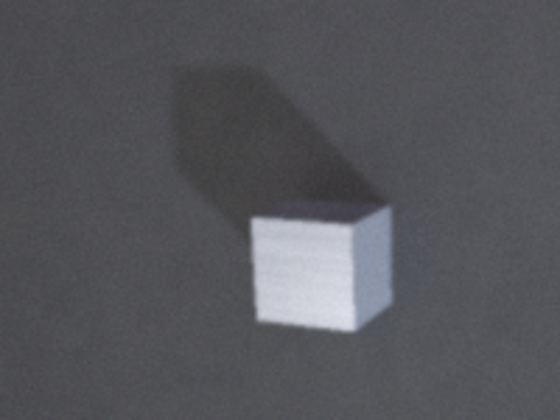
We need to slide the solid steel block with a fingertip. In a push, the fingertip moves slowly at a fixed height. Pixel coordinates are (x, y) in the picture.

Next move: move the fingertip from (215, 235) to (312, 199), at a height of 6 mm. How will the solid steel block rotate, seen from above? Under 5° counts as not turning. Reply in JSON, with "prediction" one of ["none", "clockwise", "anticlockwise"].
{"prediction": "clockwise"}
